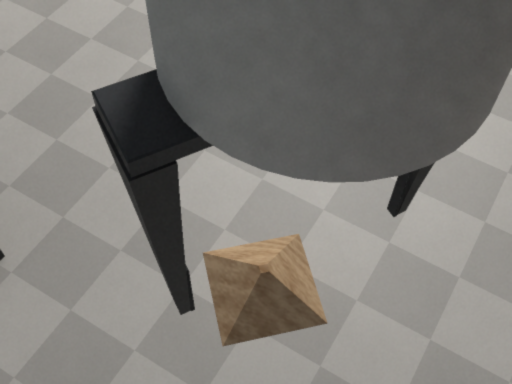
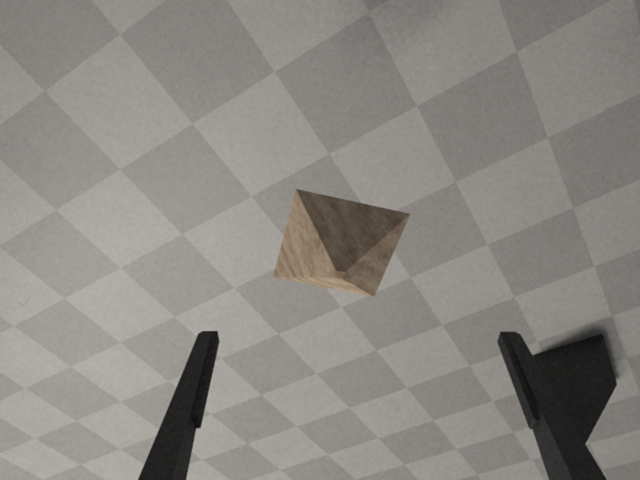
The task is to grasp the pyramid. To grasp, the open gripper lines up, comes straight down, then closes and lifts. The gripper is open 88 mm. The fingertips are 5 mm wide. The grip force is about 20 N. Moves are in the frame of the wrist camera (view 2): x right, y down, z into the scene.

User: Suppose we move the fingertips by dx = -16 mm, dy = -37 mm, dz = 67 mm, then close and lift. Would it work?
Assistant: No

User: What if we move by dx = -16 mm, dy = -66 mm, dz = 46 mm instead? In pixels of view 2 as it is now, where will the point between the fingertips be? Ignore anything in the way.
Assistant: [310, 151]

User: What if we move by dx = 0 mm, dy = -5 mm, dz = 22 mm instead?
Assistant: [353, 310]

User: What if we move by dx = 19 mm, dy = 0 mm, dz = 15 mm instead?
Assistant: [408, 327]

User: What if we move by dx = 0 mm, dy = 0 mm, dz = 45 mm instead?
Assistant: [349, 314]
